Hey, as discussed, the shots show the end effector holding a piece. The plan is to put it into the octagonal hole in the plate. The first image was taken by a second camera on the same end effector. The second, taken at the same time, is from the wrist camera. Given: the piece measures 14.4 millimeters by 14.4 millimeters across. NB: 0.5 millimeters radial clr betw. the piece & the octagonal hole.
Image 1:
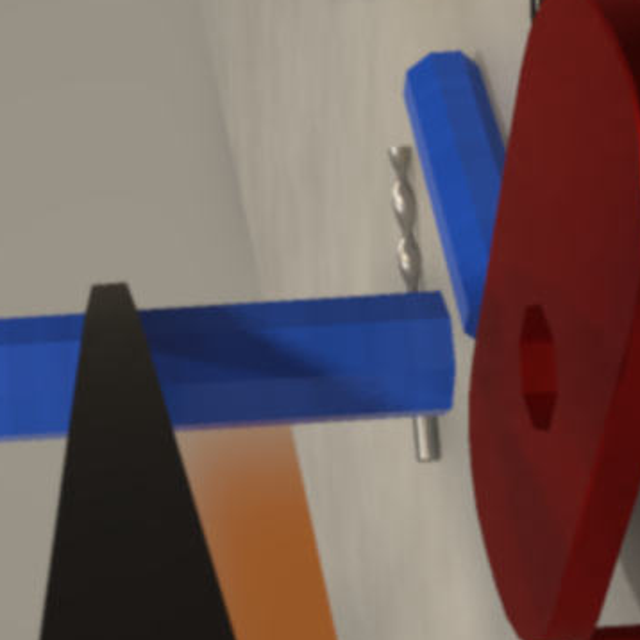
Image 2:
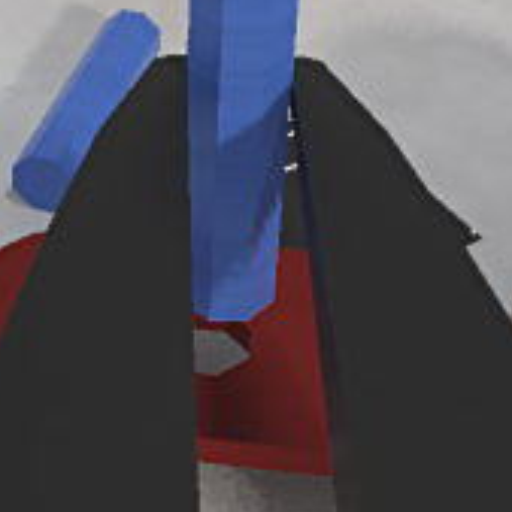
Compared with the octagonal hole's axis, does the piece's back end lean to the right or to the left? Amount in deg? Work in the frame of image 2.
0 degrees
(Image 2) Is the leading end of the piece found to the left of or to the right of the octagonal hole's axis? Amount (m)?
right, 0.0033 m
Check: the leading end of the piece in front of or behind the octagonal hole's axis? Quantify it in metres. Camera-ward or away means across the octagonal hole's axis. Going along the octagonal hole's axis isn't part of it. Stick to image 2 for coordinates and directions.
in front, 0.0002 m
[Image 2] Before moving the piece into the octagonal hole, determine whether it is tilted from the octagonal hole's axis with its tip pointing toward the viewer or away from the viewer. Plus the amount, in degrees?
0 degrees
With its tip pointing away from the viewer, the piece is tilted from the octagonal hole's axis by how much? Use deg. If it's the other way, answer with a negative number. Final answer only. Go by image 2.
0
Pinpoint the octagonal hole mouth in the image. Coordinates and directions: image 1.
[537, 367]
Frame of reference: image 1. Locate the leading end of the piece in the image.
[441, 353]
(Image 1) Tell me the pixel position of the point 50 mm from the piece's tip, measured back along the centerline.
[31, 379]
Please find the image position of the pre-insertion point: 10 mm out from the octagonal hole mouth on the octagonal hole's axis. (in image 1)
[455, 372]
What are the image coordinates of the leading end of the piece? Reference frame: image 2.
[226, 288]
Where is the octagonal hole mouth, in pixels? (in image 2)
[203, 339]
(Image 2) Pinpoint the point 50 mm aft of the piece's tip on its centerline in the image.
[241, 15]
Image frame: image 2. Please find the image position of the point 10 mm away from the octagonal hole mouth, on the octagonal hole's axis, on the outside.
[205, 296]
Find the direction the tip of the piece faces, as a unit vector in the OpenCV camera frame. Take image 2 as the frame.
[-0.05, 0.84, 0.54]
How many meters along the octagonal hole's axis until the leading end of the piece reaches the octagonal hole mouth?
0.0120 m
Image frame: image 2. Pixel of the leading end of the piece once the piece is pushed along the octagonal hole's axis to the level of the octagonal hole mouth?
[223, 341]
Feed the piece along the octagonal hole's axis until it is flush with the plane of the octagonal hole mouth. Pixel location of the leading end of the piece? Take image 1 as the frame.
[541, 347]
